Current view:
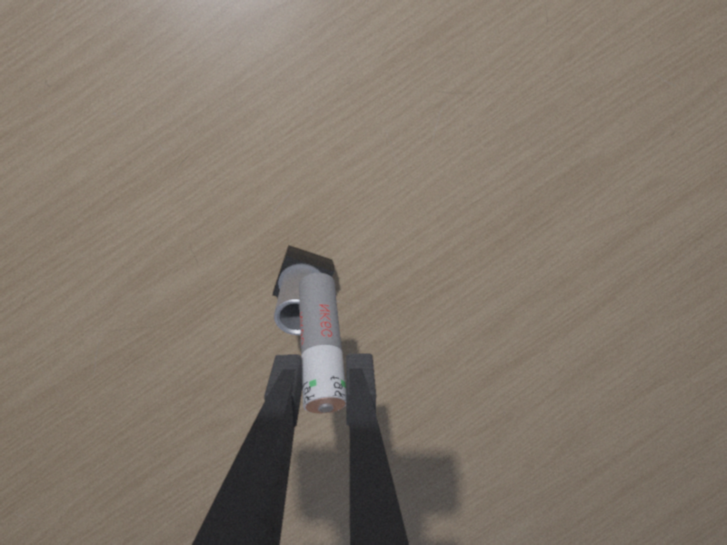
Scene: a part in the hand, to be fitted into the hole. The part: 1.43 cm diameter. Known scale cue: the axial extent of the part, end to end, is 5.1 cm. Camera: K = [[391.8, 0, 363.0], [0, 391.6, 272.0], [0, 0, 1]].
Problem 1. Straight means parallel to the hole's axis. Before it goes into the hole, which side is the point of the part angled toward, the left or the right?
It's angled toward the left.
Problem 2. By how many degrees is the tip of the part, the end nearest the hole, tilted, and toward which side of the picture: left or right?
9° to the left
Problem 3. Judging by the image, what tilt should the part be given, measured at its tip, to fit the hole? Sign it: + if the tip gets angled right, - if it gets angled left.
9°
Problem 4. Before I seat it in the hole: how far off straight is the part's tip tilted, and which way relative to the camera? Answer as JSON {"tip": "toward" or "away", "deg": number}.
{"tip": "toward", "deg": 18}
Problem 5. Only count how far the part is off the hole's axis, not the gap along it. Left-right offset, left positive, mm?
-6.4 mm
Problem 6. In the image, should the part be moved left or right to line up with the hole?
Left
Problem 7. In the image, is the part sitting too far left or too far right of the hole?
Right
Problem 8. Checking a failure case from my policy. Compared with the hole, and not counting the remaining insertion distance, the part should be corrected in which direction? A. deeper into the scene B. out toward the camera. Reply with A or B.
A
